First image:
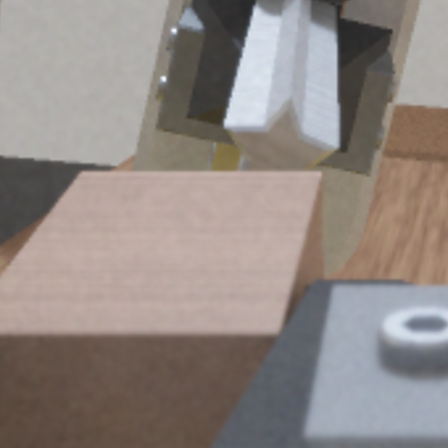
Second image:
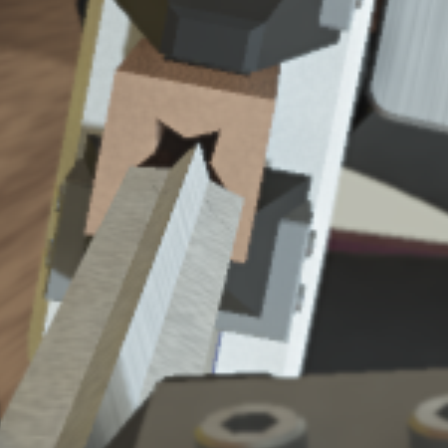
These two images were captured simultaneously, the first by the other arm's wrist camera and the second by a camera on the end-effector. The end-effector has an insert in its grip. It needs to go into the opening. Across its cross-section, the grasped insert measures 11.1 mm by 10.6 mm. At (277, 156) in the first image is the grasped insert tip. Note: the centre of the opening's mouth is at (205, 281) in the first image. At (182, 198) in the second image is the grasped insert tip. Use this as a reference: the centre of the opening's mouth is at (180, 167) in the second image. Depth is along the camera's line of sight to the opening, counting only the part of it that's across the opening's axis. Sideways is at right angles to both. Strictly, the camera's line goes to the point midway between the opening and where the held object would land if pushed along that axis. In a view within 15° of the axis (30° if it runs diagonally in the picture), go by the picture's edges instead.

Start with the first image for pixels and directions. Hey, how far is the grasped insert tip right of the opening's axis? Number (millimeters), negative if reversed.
1.8
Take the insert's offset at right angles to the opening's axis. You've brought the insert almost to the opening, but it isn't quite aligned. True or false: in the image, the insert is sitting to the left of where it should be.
False
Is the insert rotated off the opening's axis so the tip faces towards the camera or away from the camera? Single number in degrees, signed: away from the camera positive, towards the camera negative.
-2
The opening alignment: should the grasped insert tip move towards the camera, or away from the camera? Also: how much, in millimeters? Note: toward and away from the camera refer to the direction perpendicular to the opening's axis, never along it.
away, 2.7 mm
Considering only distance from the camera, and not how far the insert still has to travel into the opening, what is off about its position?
It is too close to the camera
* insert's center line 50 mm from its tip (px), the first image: (290, 51)
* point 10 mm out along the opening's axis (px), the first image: (222, 239)
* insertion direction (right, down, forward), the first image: [0.00, 0.20, -0.98]
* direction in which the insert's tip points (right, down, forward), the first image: [0.07, 0.19, -0.98]
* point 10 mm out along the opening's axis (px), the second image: (173, 184)
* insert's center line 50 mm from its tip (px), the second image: (111, 394)
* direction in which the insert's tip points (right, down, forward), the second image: [-0.03, -0.19, 0.98]
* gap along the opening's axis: 29.0 mm
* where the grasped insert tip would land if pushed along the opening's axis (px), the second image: (201, 146)
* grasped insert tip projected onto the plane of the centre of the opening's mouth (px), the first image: (239, 259)
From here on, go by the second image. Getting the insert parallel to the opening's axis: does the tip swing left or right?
left
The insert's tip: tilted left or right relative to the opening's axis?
right
